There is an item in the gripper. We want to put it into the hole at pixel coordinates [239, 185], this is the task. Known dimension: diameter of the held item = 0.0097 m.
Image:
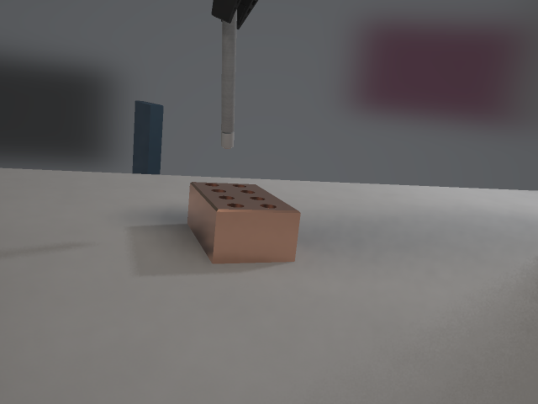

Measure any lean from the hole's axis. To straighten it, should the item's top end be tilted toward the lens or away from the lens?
Away from the lens, 18.9 degrees.
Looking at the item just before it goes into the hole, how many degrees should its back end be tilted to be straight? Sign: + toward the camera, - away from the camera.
-18.9°
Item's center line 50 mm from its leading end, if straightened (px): (233, 80)
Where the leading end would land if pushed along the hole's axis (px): (223, 189)
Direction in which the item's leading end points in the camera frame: [-0.06, 0.85, 0.52]
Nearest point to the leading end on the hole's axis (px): (243, 146)
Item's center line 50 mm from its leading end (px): (228, 82)
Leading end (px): (227, 146)
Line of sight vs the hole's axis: 79.7°
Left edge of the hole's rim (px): (232, 185)
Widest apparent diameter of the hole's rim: 14 px
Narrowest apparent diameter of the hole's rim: 2 px
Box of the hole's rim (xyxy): [232, 184, 246, 187]
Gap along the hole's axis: 33 mm
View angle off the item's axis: 65.9°
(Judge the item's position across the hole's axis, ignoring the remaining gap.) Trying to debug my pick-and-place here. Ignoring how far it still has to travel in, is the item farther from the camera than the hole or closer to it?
Closer
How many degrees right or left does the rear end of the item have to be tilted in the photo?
3.2° right.
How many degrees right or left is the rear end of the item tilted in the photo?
3.2° left.
